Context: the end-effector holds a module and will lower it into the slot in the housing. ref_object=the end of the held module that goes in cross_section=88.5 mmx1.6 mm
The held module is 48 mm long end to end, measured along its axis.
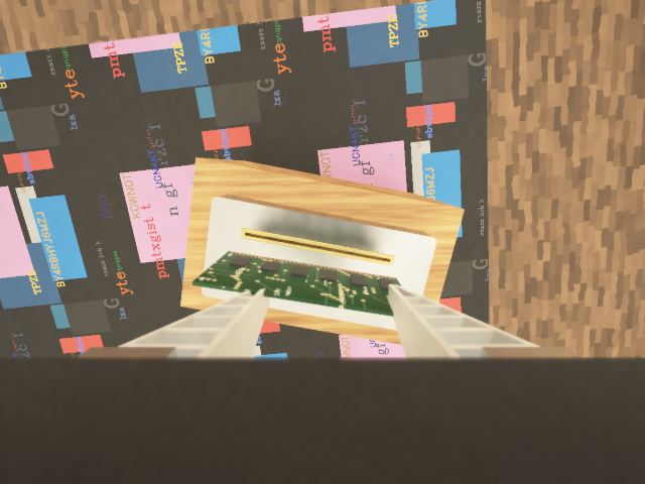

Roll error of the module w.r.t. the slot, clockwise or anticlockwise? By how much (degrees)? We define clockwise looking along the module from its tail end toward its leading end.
1.3 degrees anticlockwise
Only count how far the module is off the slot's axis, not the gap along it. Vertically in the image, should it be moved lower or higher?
Higher
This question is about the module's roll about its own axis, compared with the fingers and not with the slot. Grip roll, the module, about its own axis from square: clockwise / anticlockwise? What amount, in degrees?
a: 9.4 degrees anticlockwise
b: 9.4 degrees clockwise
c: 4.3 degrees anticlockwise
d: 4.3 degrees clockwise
b
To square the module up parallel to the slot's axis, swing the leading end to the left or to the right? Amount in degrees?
0.0 degrees
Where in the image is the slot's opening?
(318, 247)
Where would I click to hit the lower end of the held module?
(312, 265)
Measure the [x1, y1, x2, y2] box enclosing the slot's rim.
[247, 232, 388, 261]
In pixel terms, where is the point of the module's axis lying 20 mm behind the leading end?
(311, 278)
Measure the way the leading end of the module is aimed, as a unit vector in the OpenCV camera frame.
[0.00, -0.22, 0.98]
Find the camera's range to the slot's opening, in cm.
20.6 cm
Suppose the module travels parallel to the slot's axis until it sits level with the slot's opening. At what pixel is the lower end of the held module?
(315, 252)
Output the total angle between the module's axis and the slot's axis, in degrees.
0.0
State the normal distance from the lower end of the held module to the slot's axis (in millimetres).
3.7
